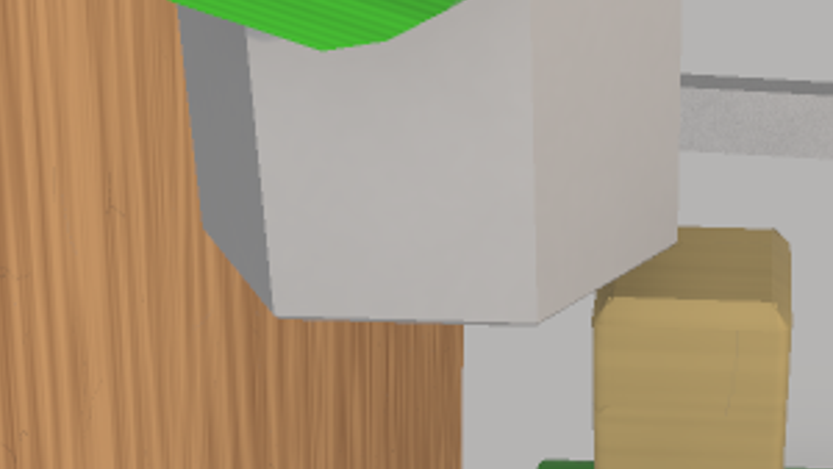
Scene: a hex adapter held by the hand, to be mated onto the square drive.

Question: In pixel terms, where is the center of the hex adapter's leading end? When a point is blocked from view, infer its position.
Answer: (439, 240)
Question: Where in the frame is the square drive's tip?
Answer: (695, 261)
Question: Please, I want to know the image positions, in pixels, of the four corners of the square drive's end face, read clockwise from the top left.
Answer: (619, 222), (775, 227), (776, 304), (608, 298)
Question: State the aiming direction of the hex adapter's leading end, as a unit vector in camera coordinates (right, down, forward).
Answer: [-0.02, 0.87, 0.49]
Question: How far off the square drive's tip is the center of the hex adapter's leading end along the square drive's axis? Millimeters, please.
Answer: 1 mm
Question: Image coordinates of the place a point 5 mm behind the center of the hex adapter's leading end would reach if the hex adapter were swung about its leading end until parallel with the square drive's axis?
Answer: (433, 145)
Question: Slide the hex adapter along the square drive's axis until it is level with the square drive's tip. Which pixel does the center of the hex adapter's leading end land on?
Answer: (441, 260)
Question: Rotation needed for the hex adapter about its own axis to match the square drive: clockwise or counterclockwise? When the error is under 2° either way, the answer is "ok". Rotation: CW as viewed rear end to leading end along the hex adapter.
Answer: ok
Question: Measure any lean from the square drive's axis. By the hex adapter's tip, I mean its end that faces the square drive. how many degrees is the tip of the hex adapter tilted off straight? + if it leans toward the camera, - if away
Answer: +6°
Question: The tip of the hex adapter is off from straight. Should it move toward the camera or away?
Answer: away
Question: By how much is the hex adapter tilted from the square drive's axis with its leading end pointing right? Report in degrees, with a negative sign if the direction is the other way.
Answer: 0
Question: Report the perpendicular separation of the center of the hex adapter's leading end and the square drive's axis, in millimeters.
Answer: 12 mm
